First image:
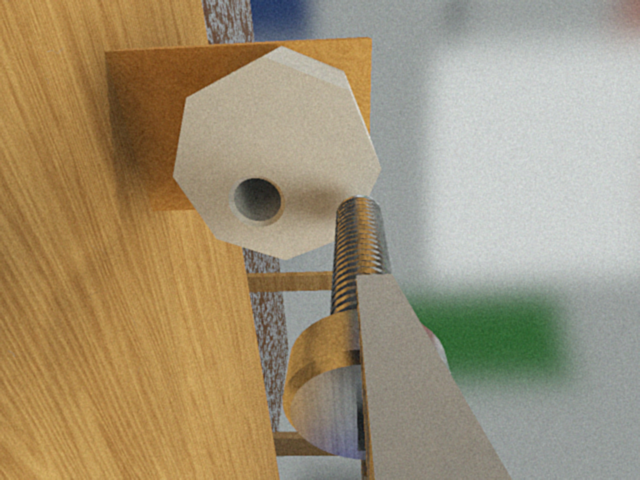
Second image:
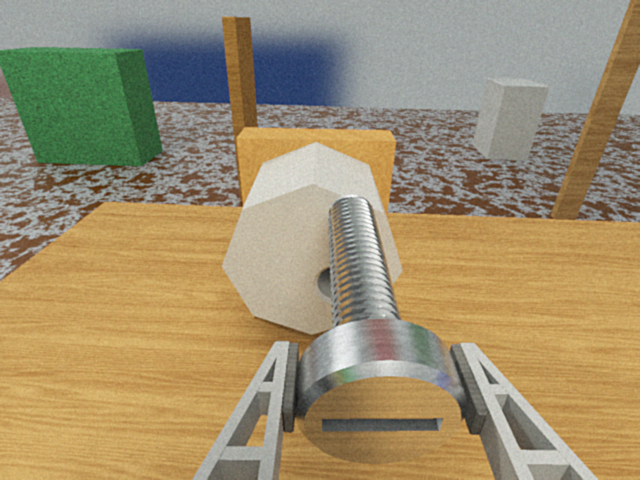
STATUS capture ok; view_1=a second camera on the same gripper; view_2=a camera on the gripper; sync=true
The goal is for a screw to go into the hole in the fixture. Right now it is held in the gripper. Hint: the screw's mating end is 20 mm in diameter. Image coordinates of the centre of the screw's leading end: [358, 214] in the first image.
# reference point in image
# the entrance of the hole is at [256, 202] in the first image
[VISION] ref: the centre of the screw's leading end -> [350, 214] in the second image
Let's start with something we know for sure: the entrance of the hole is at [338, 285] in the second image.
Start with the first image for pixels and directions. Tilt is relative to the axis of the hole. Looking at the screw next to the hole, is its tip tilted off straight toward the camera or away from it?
Its tip is tilted off toward the camera.
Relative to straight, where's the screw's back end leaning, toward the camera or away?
It's leaning away from the camera.
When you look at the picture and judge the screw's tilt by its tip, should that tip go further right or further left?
The tip should go further left.
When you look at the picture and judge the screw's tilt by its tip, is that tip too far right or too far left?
The tip is too far right.
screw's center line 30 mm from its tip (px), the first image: [360, 253]
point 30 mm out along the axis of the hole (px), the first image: [243, 235]
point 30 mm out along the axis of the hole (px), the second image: [339, 327]
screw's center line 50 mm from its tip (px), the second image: [362, 292]
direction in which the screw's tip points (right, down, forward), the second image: [0.00, -0.55, 0.83]
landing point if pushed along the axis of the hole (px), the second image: [349, 205]
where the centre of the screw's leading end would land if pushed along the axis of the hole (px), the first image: [357, 205]
